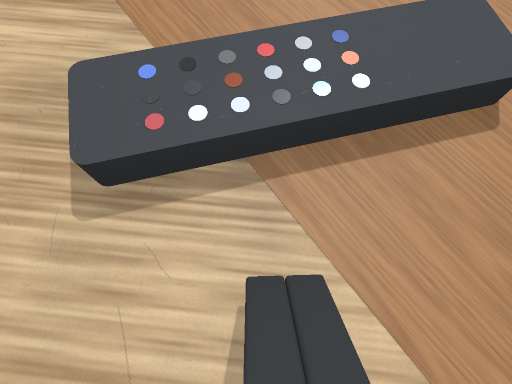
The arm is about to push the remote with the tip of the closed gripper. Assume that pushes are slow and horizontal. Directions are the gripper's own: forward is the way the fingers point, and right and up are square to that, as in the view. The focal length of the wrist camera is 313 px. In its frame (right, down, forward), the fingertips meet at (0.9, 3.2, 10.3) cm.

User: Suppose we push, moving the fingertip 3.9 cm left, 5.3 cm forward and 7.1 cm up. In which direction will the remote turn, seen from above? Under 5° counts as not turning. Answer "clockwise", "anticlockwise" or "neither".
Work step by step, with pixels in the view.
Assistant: The push goes from (284, 288) to (183, 78).
In the view, it goes mostly up.
The center of mass is at (299, 84).
The push's line passes left of the center of mass.
Pushing up, left of the center of mass, turns it clockwise.
Answer: clockwise
